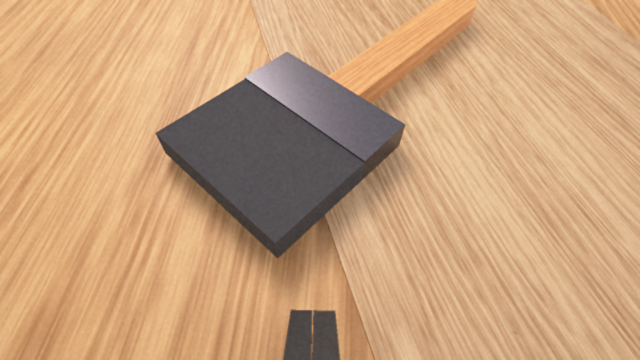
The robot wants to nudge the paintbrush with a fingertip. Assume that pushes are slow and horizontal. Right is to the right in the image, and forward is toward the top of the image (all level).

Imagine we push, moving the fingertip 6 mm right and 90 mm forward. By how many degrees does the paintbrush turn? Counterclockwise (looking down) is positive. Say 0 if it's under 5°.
-12

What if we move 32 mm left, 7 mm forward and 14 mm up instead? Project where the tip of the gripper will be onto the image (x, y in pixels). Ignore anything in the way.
(187, 303)

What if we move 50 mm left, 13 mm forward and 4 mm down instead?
(147, 300)

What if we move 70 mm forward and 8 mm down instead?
(314, 162)
